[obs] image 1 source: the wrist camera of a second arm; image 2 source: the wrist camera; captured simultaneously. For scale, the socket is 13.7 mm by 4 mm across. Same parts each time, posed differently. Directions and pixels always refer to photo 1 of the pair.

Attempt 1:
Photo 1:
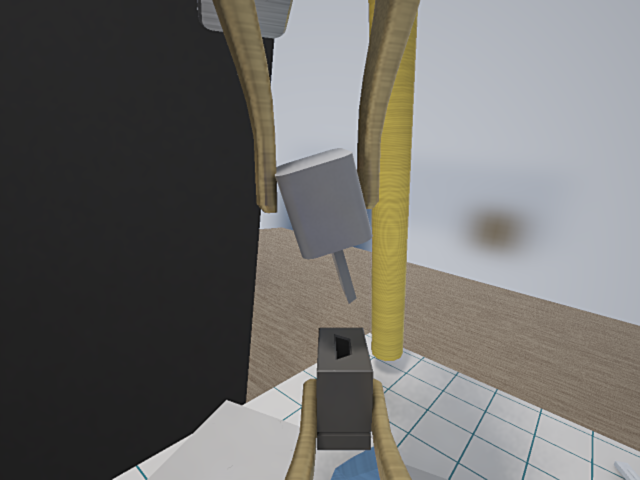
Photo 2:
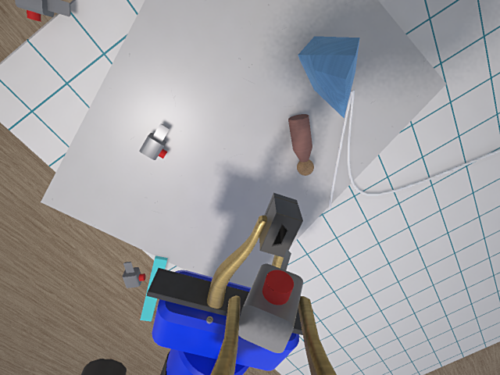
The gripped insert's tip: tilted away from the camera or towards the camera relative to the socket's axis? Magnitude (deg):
away, 10°

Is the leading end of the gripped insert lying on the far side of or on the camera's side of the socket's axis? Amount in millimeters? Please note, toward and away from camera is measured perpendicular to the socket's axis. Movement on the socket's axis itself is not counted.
0 mm
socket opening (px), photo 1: [342, 346]
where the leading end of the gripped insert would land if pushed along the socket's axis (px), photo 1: [348, 346]
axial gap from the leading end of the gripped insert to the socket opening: 17 mm

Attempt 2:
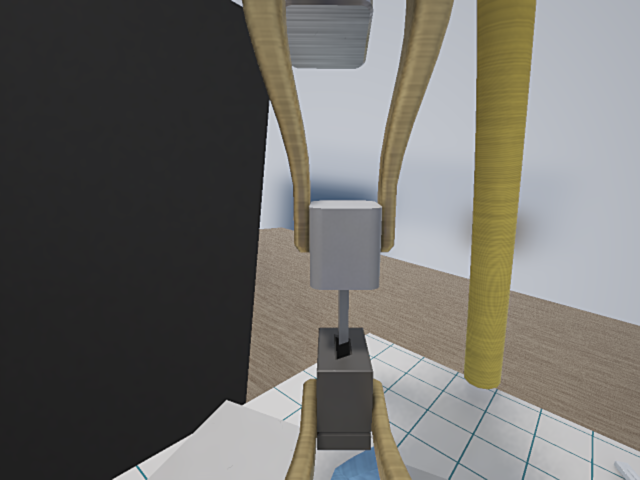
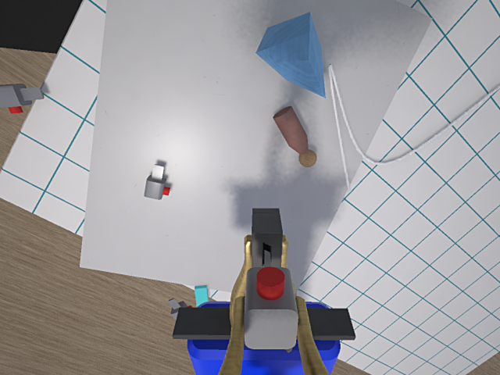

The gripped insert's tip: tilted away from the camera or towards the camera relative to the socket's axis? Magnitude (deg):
0°

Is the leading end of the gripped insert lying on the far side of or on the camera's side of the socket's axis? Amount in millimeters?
0 mm
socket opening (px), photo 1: [342, 346]
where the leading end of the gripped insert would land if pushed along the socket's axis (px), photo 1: [342, 346]
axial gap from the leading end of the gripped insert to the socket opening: 3 mm

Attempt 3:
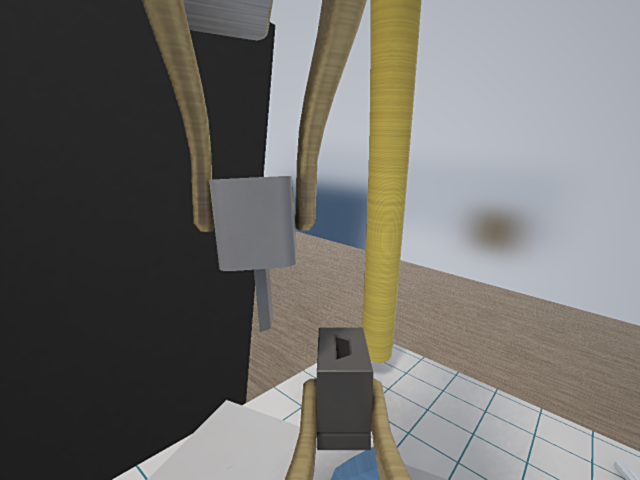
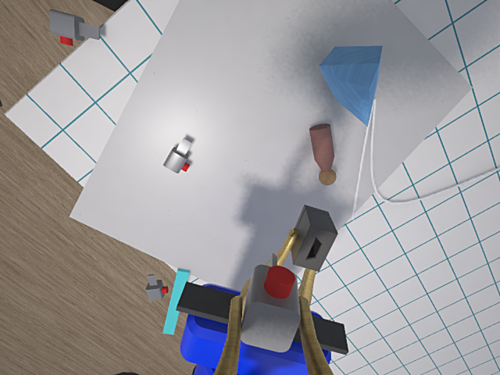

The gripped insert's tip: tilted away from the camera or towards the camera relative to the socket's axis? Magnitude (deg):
towards, 1°

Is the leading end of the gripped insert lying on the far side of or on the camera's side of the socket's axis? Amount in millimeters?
camera's side, 5 mm
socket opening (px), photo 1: [342, 346]
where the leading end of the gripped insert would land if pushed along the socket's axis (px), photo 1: [268, 358]
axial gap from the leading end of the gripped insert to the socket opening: 11 mm

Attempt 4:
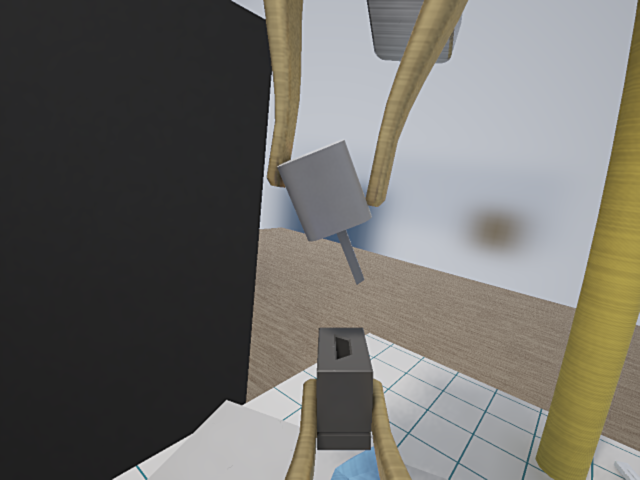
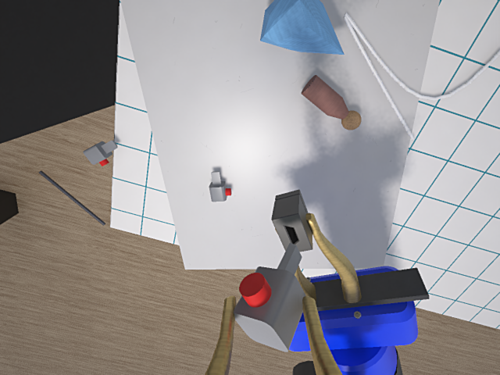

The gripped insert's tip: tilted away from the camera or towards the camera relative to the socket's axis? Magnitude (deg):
away, 6°

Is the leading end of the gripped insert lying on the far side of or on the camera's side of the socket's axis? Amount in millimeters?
far side, 6 mm
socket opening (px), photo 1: [342, 346]
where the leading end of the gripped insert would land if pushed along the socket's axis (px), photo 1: [357, 336]
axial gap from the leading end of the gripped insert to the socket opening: 20 mm
